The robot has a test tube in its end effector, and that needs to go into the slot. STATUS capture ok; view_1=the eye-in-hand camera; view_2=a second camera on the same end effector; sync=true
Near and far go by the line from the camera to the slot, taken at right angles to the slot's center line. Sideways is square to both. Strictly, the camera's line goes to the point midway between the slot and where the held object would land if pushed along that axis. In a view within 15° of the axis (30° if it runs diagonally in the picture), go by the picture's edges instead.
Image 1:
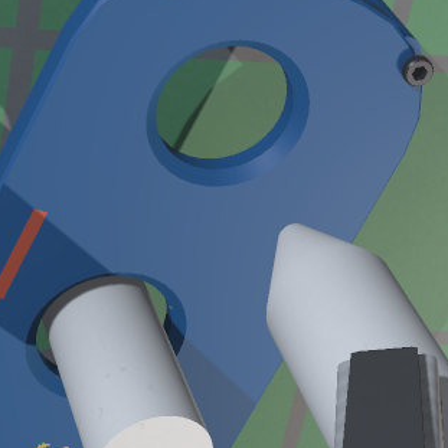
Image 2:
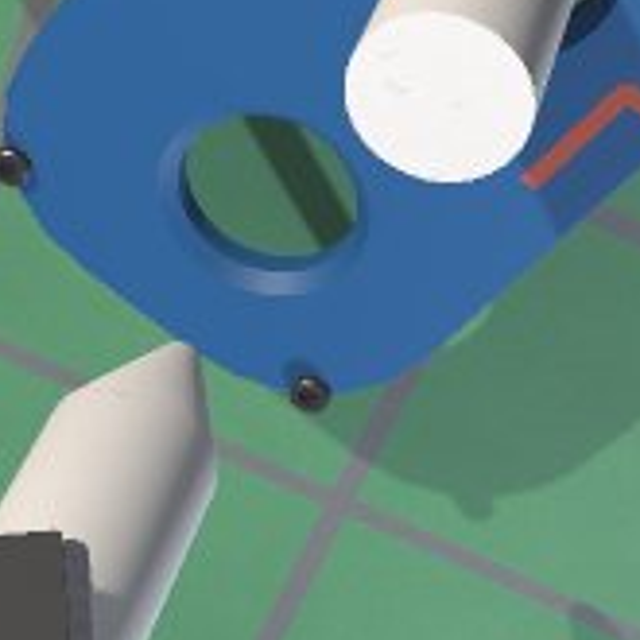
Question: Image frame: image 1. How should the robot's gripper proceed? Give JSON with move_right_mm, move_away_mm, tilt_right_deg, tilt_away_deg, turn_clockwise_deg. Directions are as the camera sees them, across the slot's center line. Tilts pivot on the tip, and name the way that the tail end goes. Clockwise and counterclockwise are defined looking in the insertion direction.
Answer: {"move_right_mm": 0.8, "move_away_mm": -1.0, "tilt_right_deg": 0, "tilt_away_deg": 0, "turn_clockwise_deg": 0}
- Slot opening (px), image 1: (229, 115)
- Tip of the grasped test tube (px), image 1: (293, 236)
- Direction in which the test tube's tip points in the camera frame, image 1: [-0.43, -0.52, 0.74]
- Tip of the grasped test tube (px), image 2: (181, 358)
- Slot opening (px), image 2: (261, 204)
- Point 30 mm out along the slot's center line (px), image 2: (160, 401)
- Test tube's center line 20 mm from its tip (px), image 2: (99, 517)
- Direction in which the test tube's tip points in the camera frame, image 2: [0.29, -0.58, 0.76]
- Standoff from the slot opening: 25.6 mm
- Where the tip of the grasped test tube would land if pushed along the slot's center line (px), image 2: (266, 194)
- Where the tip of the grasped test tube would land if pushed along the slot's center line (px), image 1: (227, 124)
